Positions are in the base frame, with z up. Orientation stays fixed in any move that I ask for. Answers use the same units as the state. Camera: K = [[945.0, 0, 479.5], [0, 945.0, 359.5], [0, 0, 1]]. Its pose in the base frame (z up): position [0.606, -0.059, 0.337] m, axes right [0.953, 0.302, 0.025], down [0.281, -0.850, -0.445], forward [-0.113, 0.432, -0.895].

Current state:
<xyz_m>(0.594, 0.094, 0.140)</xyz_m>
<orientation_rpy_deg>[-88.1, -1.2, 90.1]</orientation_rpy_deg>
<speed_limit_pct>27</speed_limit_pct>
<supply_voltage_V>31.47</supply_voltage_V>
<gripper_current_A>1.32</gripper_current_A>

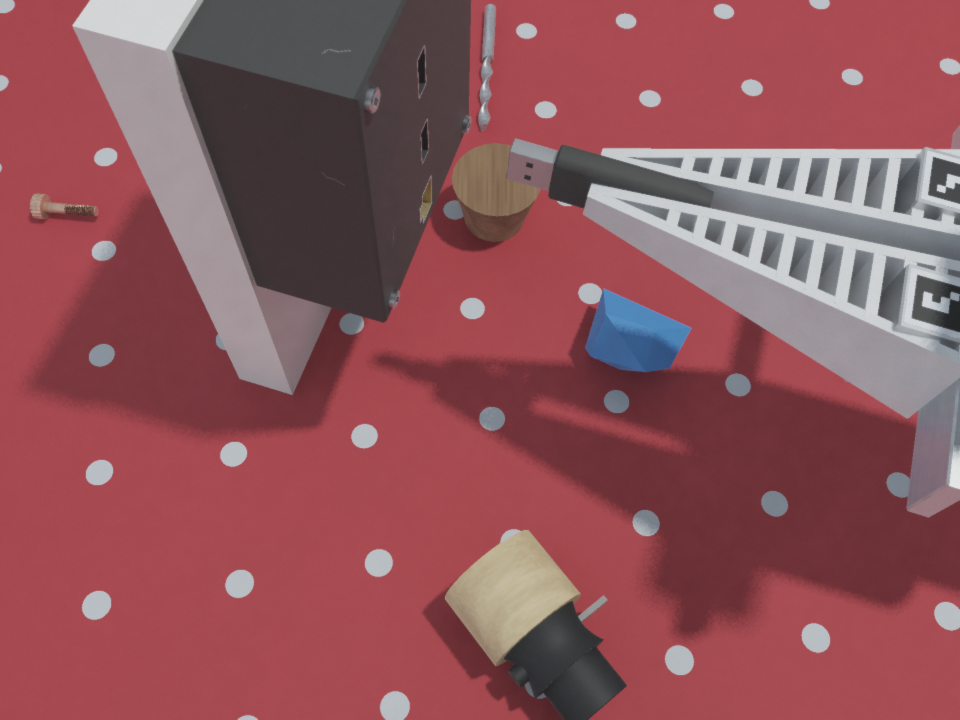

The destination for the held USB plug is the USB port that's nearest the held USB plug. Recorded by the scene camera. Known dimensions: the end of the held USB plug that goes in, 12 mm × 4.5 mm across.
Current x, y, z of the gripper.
(0.594, 0.094, 0.140)
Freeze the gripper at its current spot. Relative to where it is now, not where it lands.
(0.000, 0.000, 0.000)
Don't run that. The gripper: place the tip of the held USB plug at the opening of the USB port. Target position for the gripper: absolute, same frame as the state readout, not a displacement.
(0.570, 0.094, 0.137)
